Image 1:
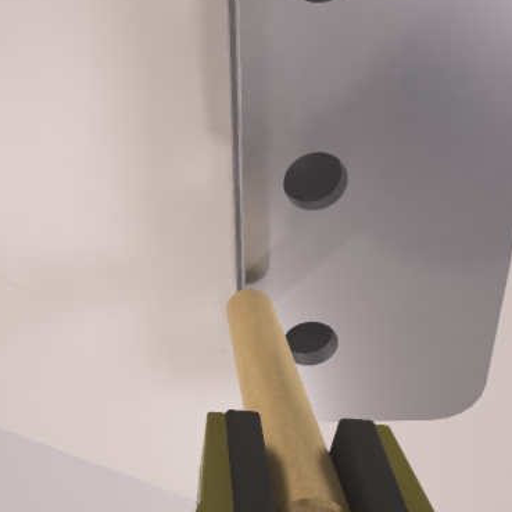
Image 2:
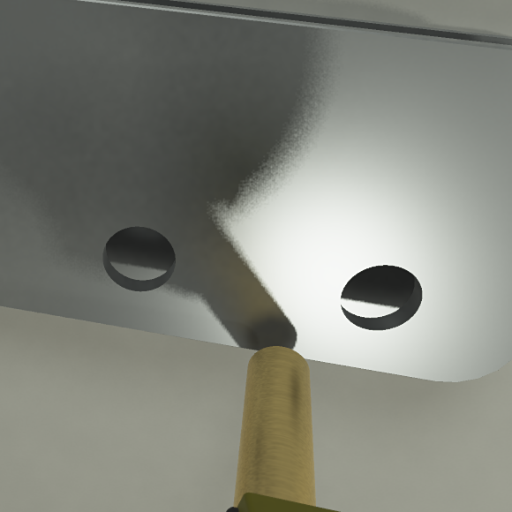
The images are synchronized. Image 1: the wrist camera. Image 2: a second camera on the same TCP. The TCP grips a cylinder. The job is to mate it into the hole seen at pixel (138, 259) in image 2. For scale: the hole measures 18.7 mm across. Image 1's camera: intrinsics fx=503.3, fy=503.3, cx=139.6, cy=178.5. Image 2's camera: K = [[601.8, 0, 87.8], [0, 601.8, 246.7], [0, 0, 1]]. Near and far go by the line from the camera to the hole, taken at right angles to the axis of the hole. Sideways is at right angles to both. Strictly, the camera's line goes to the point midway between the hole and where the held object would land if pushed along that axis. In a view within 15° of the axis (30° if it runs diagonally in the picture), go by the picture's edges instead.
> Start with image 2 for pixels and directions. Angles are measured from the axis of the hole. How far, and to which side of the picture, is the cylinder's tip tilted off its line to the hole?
7° to the right
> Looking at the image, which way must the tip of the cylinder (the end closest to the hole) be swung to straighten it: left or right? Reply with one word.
left
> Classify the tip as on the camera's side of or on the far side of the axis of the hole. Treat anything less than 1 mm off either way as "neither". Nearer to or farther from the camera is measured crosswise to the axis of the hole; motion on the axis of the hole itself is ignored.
far side
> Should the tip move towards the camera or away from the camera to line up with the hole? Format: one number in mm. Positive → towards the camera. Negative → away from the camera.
+28.1
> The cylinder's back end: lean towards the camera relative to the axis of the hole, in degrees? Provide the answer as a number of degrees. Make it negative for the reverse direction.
+2
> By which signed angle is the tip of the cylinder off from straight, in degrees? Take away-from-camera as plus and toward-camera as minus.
+2°
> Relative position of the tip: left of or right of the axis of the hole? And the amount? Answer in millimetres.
right, 34.2 mm
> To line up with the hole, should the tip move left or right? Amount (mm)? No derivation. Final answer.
left, 34.2 mm
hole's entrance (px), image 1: (315, 181)
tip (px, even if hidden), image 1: (249, 309)
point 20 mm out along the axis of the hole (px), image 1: (335, 211)
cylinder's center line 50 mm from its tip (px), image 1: (281, 423)
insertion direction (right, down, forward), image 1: [0.06, -0.37, 0.93]
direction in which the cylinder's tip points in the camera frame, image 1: [0.07, -0.25, 0.97]
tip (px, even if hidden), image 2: (278, 369)
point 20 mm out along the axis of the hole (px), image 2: (130, 300)
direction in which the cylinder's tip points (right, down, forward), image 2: [0.29, -0.41, 0.86]
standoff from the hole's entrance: 7.2 mm
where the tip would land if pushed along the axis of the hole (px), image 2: (275, 352)
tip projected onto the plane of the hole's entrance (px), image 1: (246, 295)
